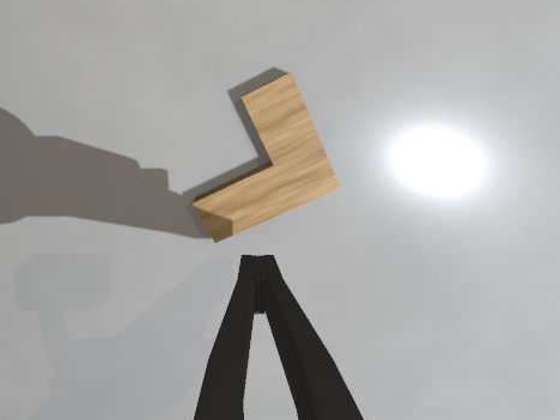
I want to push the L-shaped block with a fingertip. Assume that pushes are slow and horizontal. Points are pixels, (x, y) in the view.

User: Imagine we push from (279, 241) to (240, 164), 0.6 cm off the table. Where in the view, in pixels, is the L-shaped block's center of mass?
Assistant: (270, 168)

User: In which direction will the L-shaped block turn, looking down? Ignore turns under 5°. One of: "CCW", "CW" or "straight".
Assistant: CW
